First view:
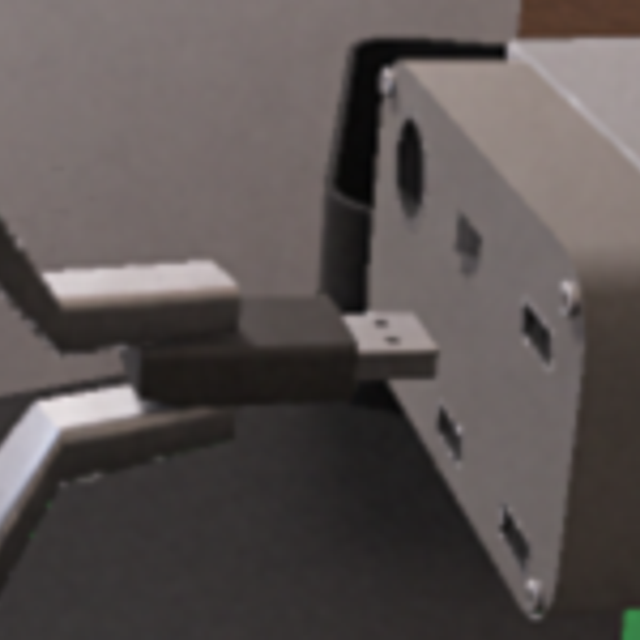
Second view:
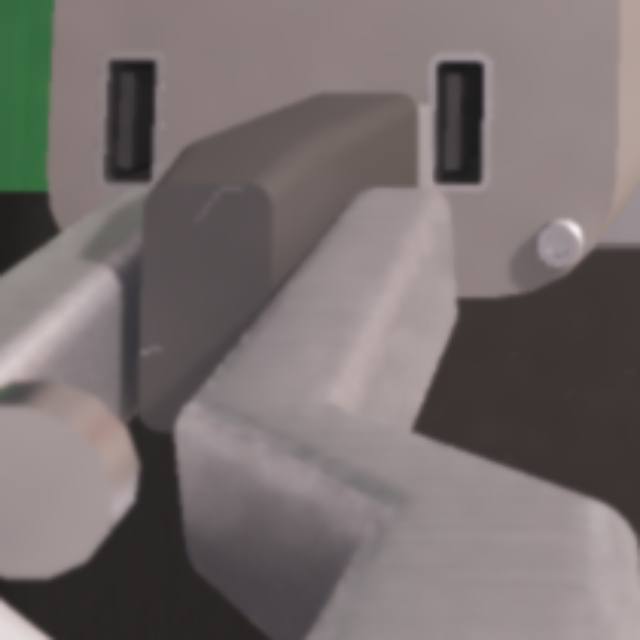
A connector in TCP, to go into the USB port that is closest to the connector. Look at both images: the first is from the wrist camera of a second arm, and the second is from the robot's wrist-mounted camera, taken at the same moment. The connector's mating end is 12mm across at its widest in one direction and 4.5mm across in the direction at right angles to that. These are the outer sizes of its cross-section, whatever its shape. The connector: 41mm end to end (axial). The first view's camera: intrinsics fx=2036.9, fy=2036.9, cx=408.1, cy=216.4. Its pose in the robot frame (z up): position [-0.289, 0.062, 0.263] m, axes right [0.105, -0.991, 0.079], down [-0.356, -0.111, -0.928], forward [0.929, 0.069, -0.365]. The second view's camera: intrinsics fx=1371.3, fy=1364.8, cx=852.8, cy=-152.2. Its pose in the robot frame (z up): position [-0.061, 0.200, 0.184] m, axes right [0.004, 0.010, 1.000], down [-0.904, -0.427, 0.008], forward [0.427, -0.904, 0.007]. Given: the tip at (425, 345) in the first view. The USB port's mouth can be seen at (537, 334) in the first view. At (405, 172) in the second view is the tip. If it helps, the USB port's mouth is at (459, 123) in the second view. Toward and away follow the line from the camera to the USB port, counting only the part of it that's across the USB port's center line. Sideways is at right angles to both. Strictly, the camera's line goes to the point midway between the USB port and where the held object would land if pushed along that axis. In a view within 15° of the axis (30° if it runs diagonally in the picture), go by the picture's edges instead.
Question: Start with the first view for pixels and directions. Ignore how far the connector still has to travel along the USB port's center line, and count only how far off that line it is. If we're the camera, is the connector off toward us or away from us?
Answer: toward us
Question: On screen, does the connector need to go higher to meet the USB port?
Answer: Yes
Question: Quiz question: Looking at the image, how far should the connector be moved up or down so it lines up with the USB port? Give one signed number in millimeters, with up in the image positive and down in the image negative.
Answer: +0.9 mm
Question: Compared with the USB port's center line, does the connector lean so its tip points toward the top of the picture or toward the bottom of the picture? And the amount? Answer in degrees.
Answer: Down, 1°
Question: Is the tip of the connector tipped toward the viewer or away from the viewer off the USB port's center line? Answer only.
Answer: Away
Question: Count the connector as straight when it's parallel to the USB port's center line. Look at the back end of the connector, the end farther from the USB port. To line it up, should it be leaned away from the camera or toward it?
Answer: Away
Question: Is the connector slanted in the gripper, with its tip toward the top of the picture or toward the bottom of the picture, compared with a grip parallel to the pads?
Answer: Down
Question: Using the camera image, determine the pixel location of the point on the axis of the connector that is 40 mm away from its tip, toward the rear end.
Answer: (135, 353)
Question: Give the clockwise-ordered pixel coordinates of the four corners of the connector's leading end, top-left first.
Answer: (414, 312), (440, 349), (436, 379), (410, 342)
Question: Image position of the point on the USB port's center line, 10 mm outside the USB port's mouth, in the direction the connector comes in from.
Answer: (469, 337)
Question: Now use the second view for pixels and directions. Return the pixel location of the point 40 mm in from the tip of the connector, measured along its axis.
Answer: (211, 302)
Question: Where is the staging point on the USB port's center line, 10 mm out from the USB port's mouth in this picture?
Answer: (429, 137)
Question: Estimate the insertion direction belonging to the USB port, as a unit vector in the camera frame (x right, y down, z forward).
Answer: [-0.01, 0.06, 1.00]
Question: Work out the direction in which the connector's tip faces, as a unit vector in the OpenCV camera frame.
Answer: [-0.04, 0.04, 1.00]
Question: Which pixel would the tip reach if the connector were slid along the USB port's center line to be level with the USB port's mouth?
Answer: (458, 143)
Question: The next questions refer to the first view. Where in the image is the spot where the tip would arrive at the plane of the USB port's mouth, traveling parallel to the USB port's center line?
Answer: (542, 340)
